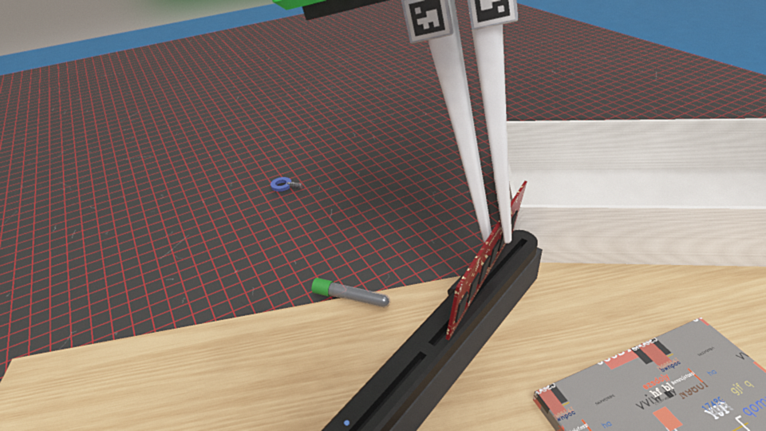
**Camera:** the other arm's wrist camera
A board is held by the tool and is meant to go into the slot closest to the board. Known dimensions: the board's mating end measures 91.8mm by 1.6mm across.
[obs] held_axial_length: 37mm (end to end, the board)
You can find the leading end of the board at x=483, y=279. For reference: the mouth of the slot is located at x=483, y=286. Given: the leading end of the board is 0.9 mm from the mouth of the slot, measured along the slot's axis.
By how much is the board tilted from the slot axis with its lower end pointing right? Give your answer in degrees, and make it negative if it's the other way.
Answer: -6
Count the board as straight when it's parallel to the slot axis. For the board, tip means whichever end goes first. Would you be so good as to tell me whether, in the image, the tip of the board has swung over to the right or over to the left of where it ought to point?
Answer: It has swung 6° over to the left.
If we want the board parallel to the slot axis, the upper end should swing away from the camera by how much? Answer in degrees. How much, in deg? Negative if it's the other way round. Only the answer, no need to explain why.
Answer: +1
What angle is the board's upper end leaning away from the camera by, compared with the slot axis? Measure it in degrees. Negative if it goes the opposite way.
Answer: -1
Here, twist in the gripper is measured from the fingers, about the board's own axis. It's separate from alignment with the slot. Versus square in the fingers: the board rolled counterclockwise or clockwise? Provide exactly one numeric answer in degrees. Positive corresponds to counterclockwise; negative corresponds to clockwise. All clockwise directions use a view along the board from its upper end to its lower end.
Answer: -20
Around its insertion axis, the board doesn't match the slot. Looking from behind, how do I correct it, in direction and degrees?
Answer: Clockwise by 9°
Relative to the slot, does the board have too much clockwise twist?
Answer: No.
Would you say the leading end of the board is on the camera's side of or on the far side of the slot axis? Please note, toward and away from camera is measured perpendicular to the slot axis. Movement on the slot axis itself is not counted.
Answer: Far side
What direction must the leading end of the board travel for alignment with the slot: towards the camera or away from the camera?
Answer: Towards
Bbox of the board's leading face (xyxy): [447, 232, 511, 337]
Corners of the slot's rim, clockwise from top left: x=521, y=238, x=527, y=240, x=435, y=346, x=428, y=342
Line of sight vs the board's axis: 45°
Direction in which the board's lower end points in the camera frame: [-0.04, 0.76, 0.65]
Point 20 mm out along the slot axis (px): x=485, y=258
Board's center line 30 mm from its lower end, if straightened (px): x=487, y=236
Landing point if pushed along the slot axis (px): x=483, y=280
